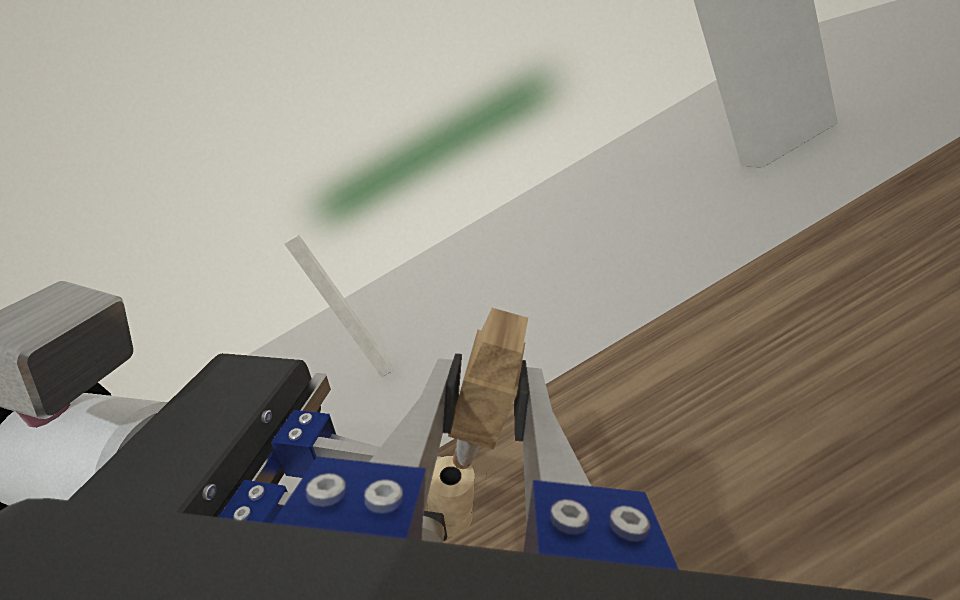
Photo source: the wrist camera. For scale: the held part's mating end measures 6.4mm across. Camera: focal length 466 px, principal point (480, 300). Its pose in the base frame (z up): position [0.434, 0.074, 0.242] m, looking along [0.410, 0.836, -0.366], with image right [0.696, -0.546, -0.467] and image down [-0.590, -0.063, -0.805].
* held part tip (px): (462, 460)
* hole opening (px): (450, 475)
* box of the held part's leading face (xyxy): [452, 451, 471, 469]
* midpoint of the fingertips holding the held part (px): (488, 378)
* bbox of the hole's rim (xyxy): [439, 466, 461, 485]
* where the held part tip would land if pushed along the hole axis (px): (461, 469)
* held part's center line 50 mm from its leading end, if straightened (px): (465, 342)
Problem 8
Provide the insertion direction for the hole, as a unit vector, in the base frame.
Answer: [-0.29, 0.43, -0.85]
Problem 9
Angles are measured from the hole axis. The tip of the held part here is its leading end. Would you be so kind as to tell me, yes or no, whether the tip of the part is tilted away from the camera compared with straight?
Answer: Yes
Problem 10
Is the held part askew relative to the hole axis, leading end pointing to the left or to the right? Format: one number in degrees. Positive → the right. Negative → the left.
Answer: -8
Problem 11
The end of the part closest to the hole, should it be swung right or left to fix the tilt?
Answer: It should be swung right.
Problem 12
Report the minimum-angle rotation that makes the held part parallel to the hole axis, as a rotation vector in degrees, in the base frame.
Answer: [-13, -1, 4]
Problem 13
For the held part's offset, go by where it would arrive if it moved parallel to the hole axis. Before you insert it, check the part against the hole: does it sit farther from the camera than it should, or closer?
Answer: Farther
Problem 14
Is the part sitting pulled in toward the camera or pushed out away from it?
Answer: Pushed out away from the camera, 2.4 mm.
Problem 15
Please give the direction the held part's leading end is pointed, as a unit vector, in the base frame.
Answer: [-0.27, 0.63, -0.73]
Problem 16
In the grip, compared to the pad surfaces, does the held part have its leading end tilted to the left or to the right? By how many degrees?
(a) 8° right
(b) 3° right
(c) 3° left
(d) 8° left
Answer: d
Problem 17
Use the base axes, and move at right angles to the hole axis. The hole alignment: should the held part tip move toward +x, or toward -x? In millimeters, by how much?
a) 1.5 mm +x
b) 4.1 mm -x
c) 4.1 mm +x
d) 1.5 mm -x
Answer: b
